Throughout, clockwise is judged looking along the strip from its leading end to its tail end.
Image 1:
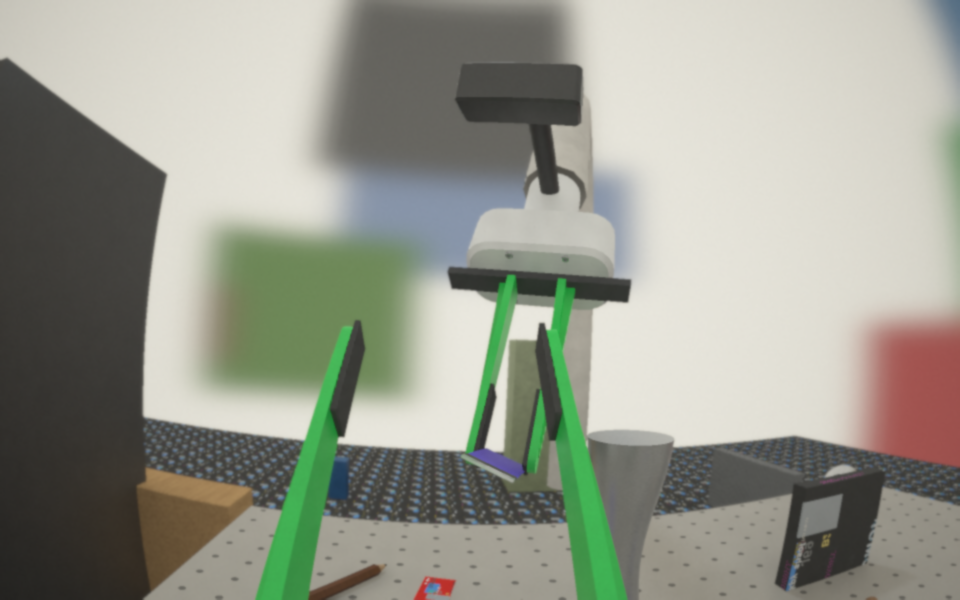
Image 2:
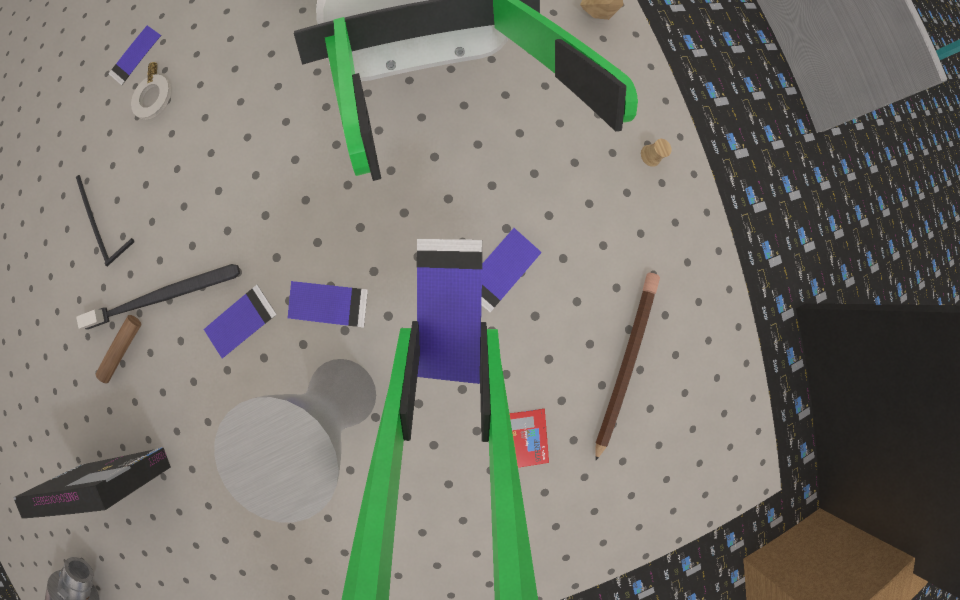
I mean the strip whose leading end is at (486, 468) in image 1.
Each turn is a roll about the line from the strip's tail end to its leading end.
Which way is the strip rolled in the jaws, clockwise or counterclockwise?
Clockwise
